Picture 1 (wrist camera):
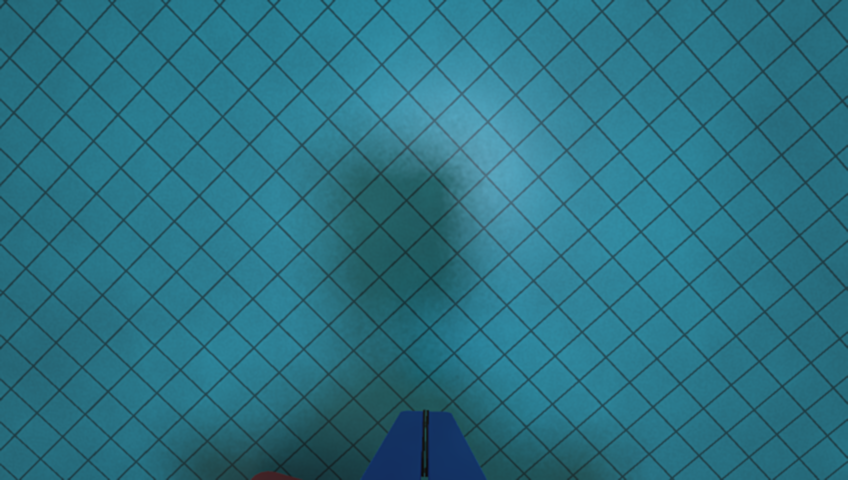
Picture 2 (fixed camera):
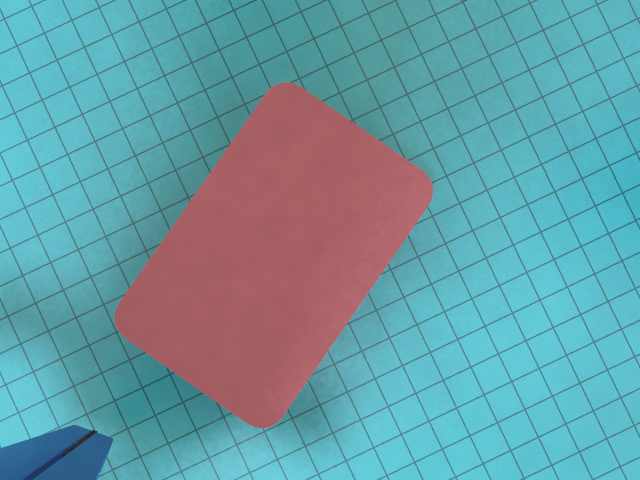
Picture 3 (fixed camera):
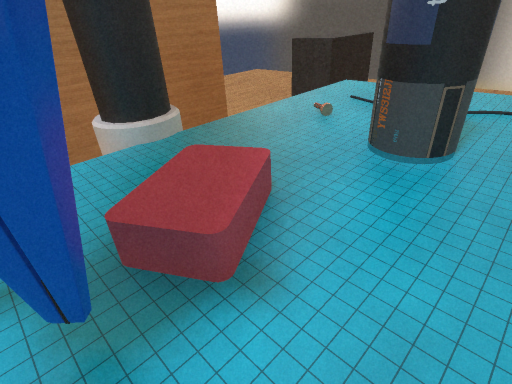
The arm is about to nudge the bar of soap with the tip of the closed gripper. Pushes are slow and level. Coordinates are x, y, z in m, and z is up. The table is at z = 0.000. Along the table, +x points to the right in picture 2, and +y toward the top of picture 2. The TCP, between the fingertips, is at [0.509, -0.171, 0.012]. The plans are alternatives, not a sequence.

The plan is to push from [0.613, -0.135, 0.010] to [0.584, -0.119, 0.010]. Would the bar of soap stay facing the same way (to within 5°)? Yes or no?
Yes

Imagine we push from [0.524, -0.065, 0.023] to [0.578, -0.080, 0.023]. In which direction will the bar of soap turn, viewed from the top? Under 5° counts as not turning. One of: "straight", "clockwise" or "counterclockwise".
clockwise

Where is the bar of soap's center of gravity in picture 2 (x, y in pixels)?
[277, 253]

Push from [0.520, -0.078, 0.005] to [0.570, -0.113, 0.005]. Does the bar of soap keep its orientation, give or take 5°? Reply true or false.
true

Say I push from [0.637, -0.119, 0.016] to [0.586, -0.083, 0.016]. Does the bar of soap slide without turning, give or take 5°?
No

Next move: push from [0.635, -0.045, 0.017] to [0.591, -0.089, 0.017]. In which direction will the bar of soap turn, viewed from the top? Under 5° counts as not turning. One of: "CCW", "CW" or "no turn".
no turn

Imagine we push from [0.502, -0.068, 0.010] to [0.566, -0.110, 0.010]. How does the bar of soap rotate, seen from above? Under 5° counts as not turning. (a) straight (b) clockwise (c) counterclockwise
a
